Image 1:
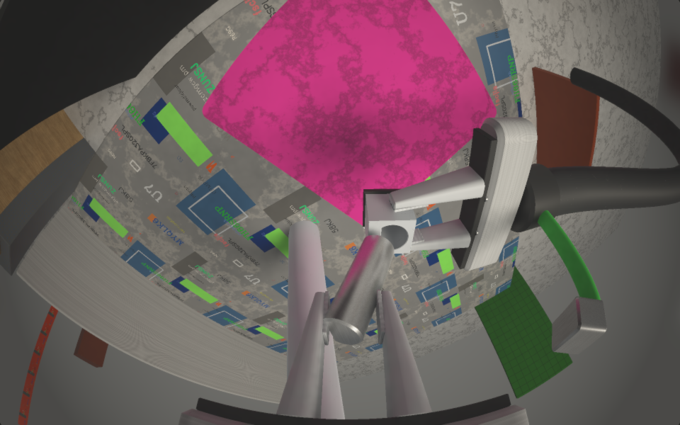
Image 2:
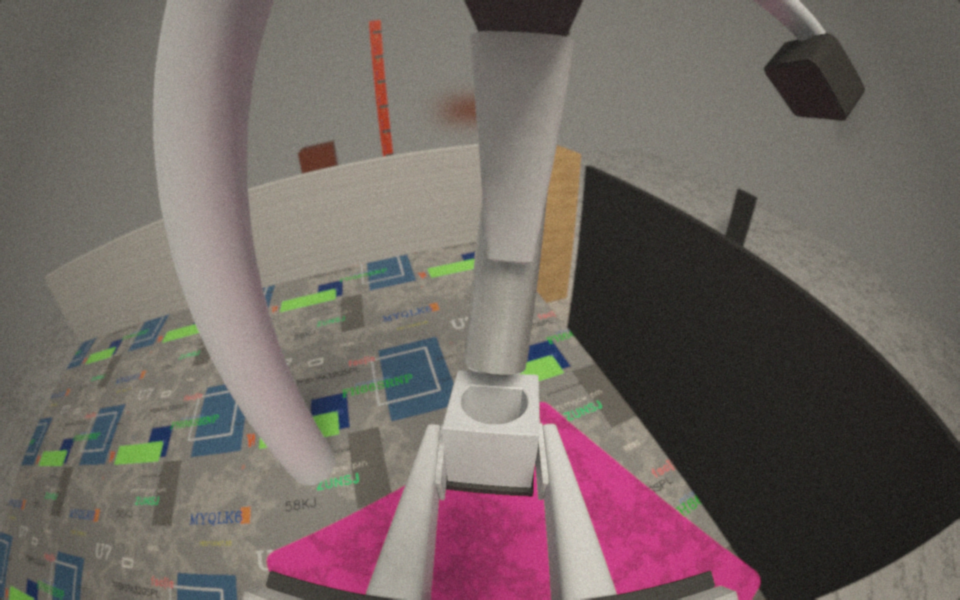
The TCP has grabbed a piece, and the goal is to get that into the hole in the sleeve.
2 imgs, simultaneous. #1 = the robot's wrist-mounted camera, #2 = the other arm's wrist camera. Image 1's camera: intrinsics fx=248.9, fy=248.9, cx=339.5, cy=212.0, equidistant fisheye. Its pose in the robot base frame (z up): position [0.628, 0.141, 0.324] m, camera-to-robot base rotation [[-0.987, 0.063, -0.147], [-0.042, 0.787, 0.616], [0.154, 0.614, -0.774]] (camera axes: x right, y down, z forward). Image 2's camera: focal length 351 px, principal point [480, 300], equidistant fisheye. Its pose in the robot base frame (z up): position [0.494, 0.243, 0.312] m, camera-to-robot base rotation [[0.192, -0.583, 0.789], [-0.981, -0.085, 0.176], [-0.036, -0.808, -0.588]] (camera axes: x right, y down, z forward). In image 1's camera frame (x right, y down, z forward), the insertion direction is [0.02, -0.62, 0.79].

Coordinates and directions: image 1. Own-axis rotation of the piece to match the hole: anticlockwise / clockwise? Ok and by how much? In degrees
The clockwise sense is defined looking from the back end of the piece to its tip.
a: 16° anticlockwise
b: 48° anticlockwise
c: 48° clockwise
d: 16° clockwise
d
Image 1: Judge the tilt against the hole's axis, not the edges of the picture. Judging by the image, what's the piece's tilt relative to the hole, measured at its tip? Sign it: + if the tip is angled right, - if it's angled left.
19°
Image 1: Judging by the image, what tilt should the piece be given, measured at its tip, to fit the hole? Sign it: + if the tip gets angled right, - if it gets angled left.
-19°
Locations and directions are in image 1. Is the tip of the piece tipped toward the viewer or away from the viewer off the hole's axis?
away
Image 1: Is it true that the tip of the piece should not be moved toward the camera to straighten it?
No
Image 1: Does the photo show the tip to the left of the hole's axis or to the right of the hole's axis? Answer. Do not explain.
left
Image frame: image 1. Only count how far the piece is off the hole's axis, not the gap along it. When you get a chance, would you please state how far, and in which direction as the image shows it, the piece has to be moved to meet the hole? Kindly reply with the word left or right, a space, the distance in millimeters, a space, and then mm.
right 9.7 mm
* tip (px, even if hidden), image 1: [377, 247]
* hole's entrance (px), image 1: [390, 238]
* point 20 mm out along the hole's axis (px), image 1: [394, 260]
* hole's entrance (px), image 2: [494, 399]
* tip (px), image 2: [494, 367]
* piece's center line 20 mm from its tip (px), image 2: [501, 313]
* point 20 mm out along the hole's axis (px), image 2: [495, 354]
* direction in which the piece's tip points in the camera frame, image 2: [-0.11, 0.99, 0.11]
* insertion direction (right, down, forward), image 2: [0.00, 0.90, 0.44]
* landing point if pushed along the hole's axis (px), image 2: [493, 382]
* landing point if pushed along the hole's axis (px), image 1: [376, 240]
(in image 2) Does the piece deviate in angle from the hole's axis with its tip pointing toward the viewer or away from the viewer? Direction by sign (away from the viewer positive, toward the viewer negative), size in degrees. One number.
-20
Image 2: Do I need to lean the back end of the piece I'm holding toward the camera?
Yes.
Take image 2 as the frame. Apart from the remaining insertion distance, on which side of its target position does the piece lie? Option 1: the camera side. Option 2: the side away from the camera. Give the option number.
2
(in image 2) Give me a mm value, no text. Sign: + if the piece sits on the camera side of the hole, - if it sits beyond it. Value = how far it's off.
-9.8
